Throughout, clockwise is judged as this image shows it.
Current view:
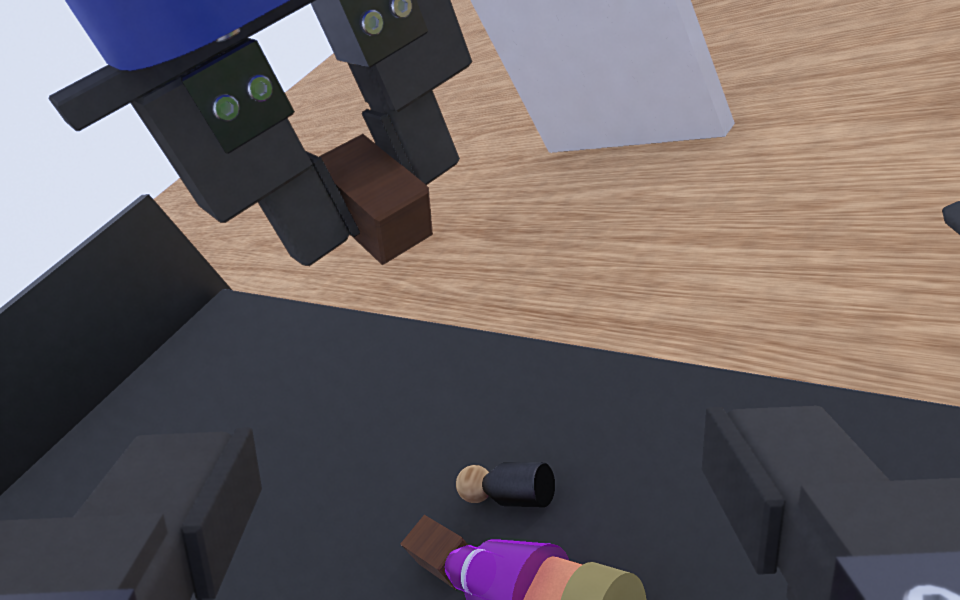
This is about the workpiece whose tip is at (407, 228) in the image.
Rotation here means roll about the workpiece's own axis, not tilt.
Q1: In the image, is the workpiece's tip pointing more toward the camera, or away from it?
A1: toward
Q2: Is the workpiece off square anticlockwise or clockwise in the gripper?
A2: clockwise
